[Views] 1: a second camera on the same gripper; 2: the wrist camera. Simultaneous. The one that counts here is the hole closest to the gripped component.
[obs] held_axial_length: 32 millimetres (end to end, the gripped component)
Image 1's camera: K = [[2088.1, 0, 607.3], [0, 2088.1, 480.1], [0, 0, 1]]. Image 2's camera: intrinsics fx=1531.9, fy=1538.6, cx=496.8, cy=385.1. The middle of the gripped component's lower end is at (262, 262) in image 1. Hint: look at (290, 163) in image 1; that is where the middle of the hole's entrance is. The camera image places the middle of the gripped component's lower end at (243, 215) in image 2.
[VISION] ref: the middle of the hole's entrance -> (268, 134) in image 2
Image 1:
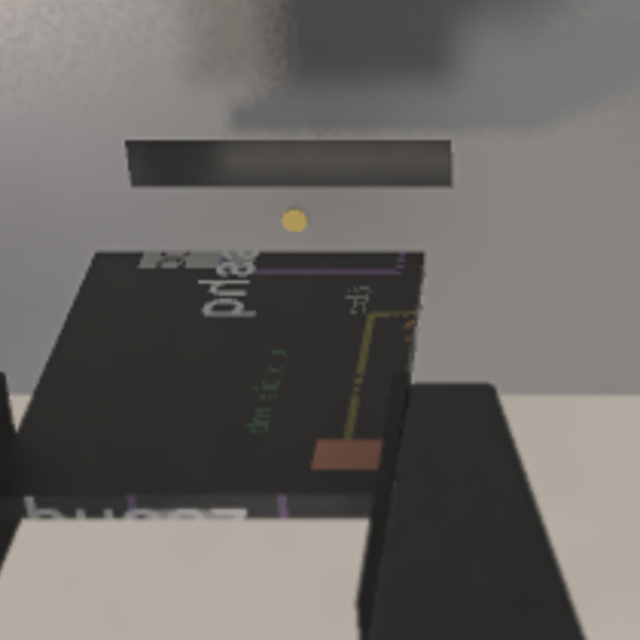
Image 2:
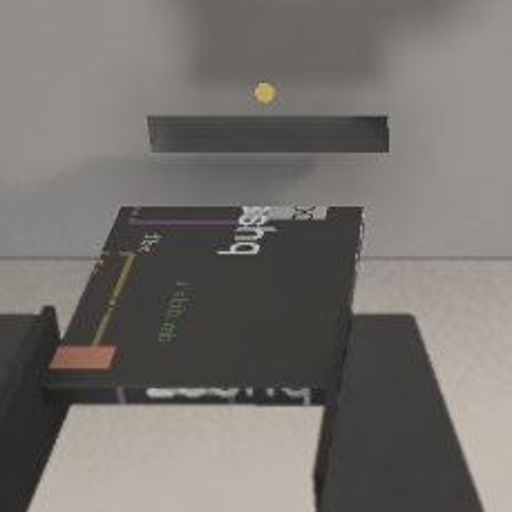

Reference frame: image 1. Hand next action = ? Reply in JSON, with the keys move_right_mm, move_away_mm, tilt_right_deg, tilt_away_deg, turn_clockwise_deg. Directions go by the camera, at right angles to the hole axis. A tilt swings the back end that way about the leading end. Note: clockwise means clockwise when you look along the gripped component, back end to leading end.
{"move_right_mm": -0.1, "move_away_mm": 0.5, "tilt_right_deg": 0, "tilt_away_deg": 0, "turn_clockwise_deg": 0}
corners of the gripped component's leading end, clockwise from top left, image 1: (96, 249), (425, 249), (426, 275), (100, 275)
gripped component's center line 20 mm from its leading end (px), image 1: (220, 404)
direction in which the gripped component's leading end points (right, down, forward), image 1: [0.00, -0.55, 0.84]
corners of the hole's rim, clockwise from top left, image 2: (146, 116), (387, 116), (389, 152), (151, 152)
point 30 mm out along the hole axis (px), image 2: (228, 270)
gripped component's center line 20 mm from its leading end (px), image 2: (212, 320)
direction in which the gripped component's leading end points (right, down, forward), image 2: [0.00, -0.56, 0.83]
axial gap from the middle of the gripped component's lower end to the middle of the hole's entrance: 18.1 mm
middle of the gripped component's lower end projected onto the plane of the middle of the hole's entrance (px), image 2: (266, 138)
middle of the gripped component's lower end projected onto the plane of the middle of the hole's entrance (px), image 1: (293, 158)
